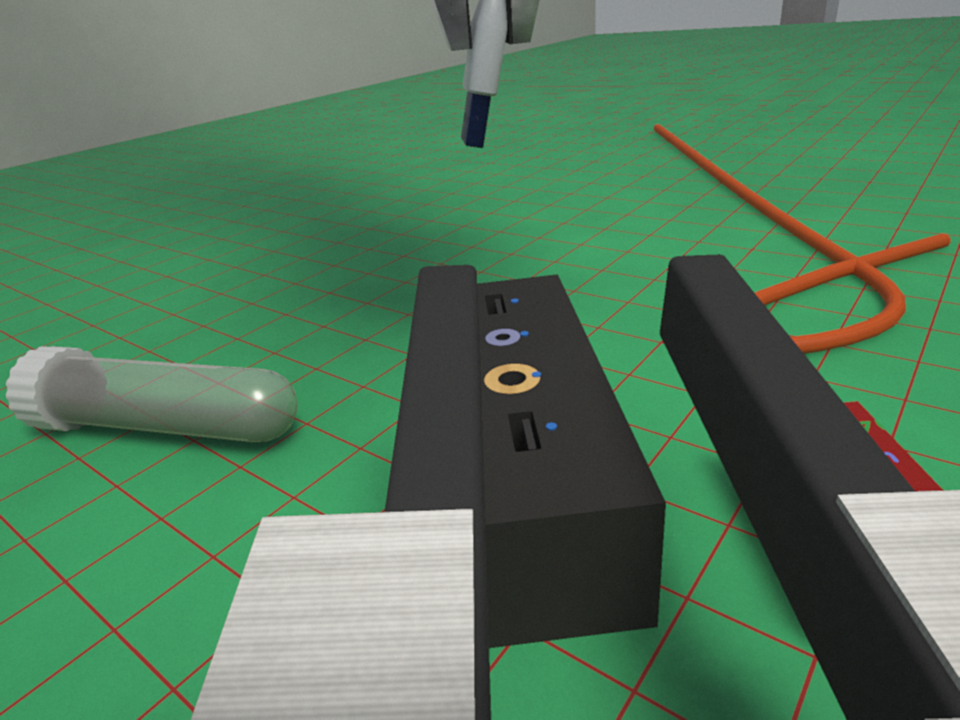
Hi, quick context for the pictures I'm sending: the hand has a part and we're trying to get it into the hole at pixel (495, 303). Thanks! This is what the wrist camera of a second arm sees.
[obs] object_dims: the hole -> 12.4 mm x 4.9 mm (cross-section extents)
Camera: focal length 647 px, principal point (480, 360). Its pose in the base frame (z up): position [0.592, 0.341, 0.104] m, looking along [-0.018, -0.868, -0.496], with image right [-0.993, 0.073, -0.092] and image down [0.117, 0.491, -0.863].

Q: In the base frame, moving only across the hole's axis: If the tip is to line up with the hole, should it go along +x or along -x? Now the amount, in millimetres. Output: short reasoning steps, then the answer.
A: Move right ≈ 2.3 mm, along [-1.00, 0.05, 0.00]
Move farther from the camera ≈ -8.1 mm, along [-0.05, -1.00, 0.00]
x: 2.3 × -1.0 + -8.1 × -0.05 = -1.9 mm
Answer: -x, 1.9 mm
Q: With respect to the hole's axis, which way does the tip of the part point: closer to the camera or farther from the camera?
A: Closer
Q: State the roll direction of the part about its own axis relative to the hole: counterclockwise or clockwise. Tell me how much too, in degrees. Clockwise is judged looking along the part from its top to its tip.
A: Counterclockwise, 3°
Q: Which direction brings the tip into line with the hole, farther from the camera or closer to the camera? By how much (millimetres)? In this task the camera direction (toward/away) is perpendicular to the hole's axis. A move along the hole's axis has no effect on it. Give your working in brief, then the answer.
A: Tip at (471, 143), hole at (495, 303)
Gap along the axis ≈ 40.4 mm
Pushed straight in, it lands at (485, 292)
Its miss has a component of 12.2 px farther from the camera
Scale that way ≈ 1.52 px/mm
Offset = 12.2 / 1.52 = 8.0 mm
Answer: Closer, 8.0 mm
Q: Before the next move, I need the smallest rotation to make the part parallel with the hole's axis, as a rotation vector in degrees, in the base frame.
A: [-3, 14, 0]
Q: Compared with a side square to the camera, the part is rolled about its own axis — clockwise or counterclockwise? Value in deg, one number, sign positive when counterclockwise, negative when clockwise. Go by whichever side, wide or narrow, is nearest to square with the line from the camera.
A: +7
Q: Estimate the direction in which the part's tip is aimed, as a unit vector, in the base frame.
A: [0.25, 0.04, -0.97]
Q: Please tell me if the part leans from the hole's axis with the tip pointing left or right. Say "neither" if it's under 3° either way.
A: Left
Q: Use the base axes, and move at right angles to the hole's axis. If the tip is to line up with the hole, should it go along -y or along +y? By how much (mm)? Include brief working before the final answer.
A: Move right ≈ 2.3 mm, along [-1.00, 0.05, 0.00]
Move farther from the camera ≈ -8.1 mm, along [-0.05, -1.00, 0.00]
y: 2.3 × 0.05 + -8.1 × -1.0 = 8.2 mm
Answer: +y, 8.2 mm
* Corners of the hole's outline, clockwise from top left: (484, 295), (502, 293), (507, 312), (488, 315)
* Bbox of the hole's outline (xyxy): [484, 293, 507, 315]
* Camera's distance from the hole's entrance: 17.4 cm
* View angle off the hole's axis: 65°
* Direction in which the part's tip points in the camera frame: [-0.15, 0.89, 0.44]
